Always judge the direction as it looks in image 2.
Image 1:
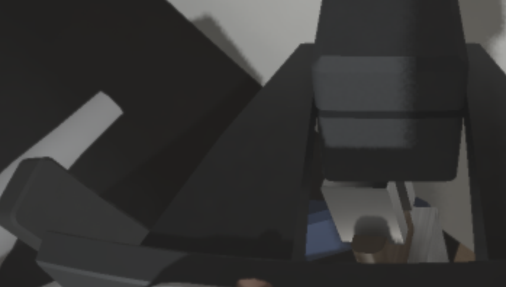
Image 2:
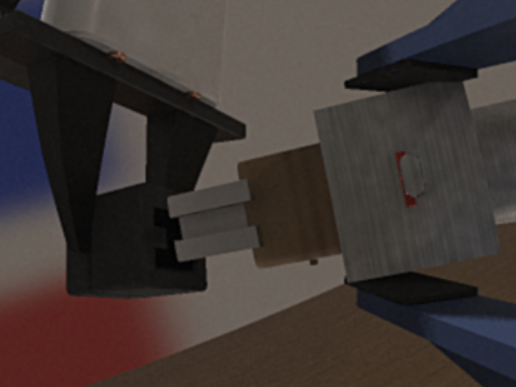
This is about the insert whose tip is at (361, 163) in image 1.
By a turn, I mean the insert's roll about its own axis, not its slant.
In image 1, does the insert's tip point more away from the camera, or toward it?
toward

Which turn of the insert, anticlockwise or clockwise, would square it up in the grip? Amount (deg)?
3° anticlockwise
